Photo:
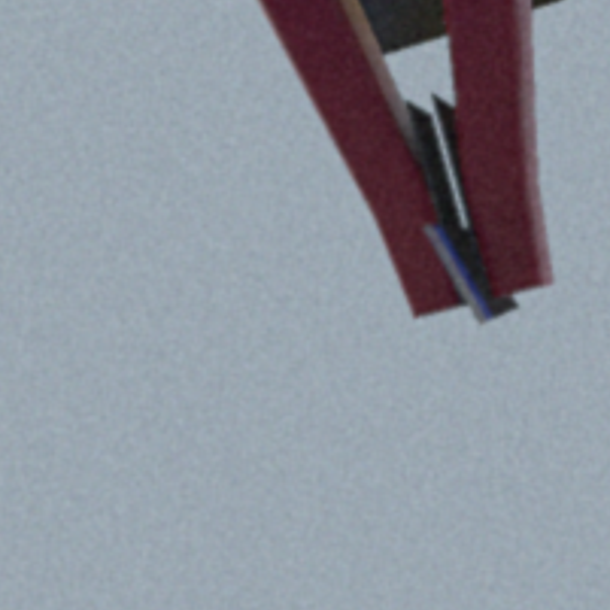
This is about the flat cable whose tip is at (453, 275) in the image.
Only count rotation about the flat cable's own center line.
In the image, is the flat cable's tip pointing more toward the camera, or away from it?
toward
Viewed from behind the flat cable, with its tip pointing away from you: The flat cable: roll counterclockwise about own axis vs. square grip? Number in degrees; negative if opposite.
-15
